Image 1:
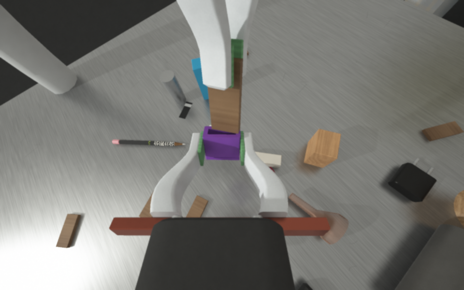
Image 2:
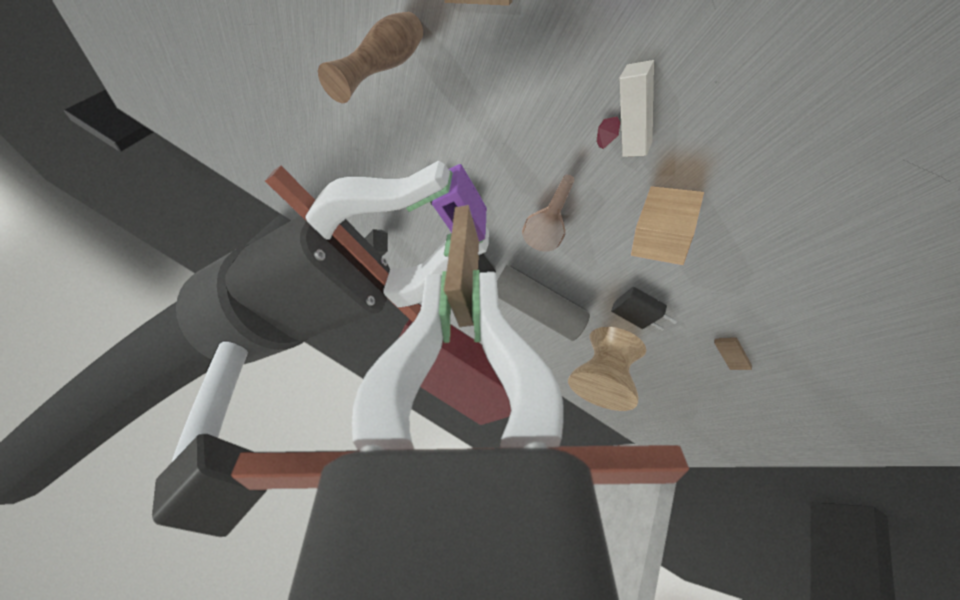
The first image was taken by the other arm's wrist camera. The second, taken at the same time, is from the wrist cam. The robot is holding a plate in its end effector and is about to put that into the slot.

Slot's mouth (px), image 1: (221, 131)
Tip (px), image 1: (225, 129)
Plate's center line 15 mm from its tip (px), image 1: (225, 110)
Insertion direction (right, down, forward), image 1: [0.02, 0.71, 0.70]
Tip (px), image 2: (467, 225)
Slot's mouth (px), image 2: (459, 222)
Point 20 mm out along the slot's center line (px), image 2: (455, 253)
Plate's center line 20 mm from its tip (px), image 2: (464, 256)
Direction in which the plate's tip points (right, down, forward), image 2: [0.06, -0.74, 0.67]
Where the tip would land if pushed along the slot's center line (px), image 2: (467, 224)
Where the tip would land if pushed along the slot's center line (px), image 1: (225, 129)

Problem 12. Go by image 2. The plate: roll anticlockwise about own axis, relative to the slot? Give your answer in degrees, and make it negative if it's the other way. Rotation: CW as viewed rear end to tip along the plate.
-15

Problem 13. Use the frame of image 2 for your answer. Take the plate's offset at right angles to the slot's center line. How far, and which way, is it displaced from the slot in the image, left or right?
3.5 mm right

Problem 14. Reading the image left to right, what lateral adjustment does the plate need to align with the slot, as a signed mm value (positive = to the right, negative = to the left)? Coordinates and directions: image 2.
-3.5 mm

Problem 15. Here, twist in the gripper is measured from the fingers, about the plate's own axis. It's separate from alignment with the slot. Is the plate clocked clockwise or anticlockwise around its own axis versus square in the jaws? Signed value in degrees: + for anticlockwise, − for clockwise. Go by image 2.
12

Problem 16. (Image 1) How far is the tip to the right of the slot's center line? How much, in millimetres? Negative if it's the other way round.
2.9
